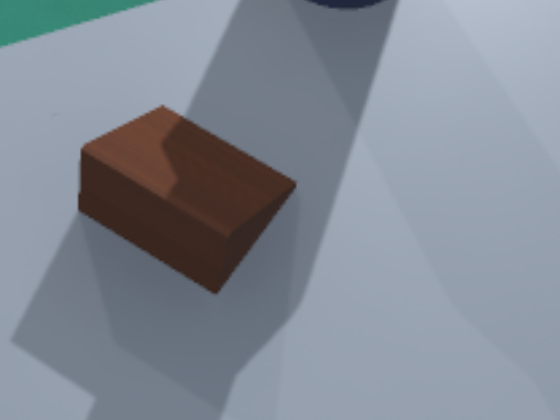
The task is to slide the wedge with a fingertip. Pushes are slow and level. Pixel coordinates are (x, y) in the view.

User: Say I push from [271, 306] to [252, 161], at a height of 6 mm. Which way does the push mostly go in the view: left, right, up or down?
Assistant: up

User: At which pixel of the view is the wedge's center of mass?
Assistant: [179, 192]

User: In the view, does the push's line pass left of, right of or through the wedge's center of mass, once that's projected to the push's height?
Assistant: Right of it

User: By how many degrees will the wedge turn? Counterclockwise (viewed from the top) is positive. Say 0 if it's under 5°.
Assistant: 29
